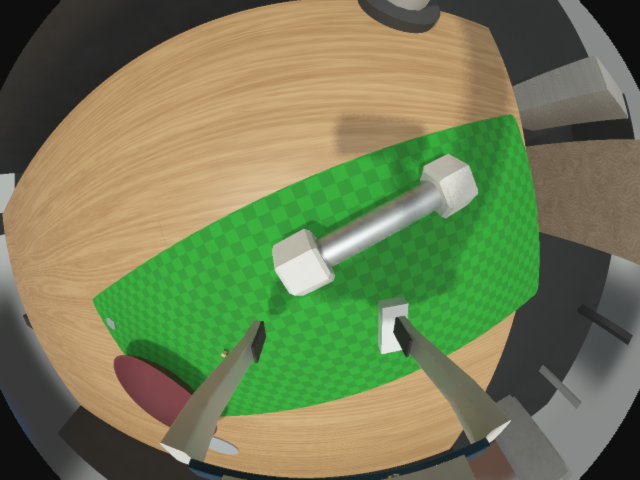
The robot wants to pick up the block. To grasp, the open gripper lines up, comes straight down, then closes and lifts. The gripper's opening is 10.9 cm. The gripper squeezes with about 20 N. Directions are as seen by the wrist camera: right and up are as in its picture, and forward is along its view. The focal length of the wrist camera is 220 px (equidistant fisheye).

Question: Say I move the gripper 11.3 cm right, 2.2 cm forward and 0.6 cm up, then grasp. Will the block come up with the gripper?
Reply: No.

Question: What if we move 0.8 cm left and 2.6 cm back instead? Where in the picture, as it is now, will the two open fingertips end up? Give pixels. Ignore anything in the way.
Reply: [246, 341] and [394, 337]

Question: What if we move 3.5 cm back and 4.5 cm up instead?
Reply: [249, 285] and [414, 280]
